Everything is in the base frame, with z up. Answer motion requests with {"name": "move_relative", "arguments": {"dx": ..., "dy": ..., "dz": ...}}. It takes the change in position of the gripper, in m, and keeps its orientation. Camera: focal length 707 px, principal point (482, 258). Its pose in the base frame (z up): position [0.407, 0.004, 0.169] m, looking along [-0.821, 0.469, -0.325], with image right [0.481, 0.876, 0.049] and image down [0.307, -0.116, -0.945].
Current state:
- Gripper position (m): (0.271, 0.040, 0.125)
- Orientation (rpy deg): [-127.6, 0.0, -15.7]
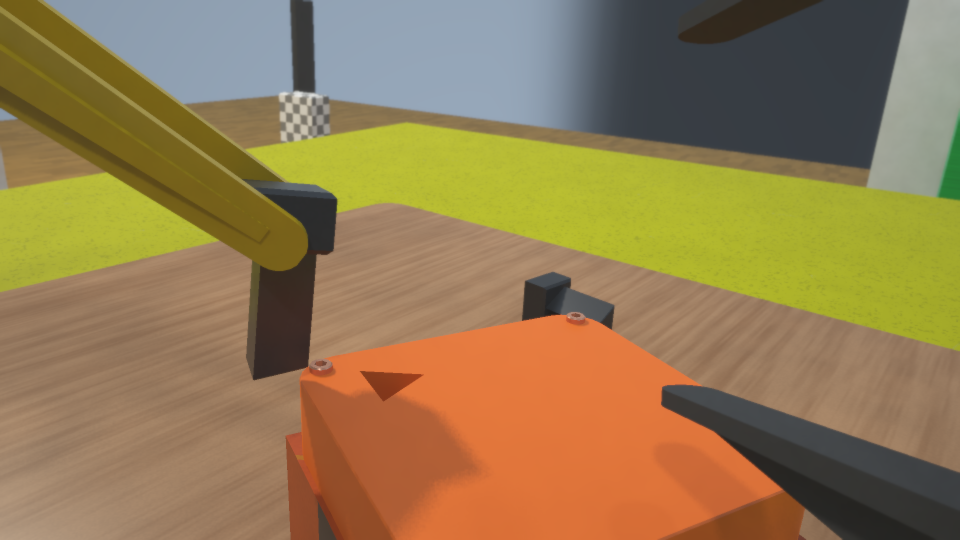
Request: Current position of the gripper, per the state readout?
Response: (0.271, 0.040, 0.125)
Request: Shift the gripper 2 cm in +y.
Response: {"name": "move_relative", "arguments": {"dx": 0.000, "dy": 0.020, "dz": 0.000}}
